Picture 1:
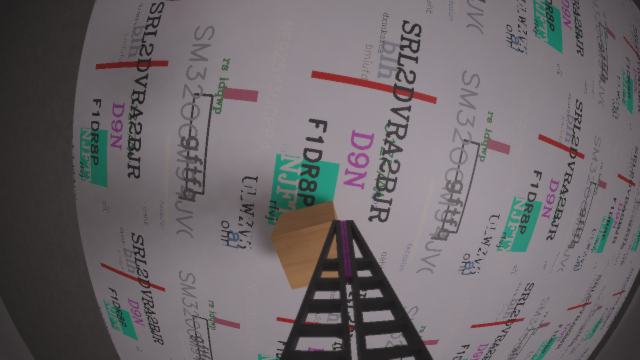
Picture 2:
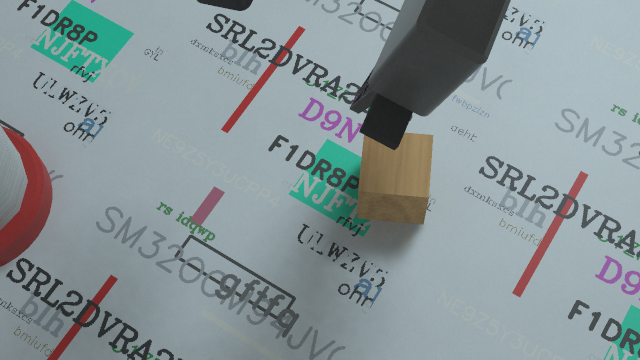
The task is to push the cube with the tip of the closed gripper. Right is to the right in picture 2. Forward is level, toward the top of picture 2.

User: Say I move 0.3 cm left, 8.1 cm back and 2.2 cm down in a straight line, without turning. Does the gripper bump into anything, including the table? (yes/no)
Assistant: no
